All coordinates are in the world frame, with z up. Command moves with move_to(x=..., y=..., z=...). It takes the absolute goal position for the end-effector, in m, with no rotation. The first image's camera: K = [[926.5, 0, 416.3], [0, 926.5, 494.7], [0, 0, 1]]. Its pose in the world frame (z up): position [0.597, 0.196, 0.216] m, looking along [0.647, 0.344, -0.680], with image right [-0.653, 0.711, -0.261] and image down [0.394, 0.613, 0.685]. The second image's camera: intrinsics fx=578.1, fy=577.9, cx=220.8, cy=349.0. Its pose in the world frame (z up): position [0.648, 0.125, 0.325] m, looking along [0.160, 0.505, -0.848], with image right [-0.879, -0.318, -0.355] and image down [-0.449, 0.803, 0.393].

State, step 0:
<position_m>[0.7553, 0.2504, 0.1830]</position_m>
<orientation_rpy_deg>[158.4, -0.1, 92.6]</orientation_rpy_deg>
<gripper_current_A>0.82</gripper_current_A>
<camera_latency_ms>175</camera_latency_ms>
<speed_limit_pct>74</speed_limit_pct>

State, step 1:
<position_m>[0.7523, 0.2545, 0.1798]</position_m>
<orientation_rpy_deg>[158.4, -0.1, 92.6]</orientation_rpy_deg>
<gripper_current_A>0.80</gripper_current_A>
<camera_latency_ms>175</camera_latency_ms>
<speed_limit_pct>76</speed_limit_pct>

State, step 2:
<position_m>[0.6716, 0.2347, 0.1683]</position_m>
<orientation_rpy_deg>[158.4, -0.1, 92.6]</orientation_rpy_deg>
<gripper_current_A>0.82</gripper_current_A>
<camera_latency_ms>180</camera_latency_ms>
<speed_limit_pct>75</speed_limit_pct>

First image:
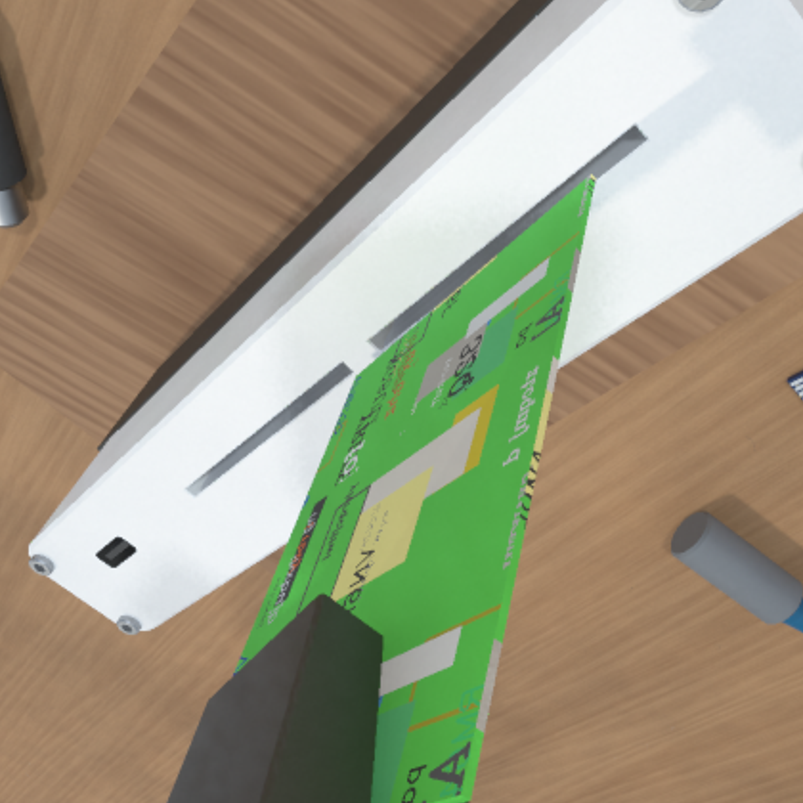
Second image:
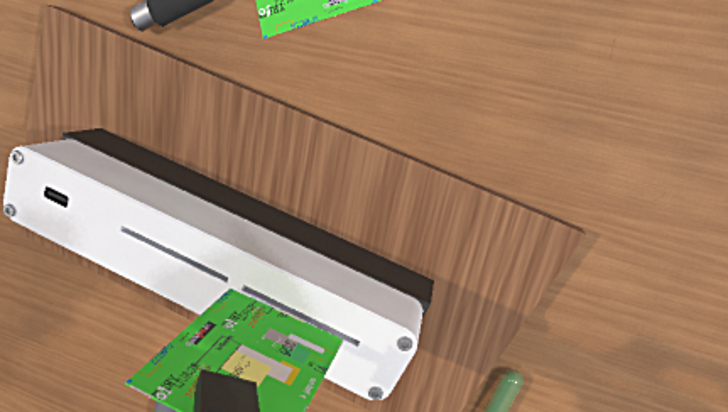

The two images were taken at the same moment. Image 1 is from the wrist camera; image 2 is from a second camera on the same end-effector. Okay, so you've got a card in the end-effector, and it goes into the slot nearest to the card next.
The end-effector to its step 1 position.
move_to(x=0.7523, y=0.2545, z=0.1798)
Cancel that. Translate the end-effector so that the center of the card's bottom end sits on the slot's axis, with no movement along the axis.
move_to(x=0.6663, y=0.2344, z=0.1683)
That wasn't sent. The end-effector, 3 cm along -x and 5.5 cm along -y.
move_to(x=0.6416, y=0.1797, z=0.1683)
